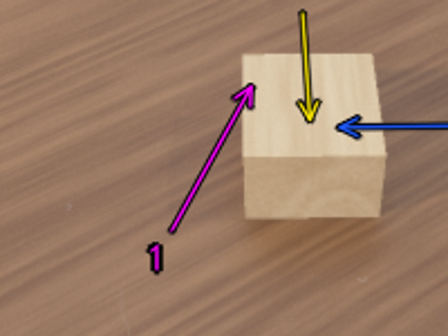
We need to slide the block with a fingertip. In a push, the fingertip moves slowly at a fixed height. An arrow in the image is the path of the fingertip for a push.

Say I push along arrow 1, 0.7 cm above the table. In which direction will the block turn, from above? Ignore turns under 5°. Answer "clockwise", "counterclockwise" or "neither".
clockwise
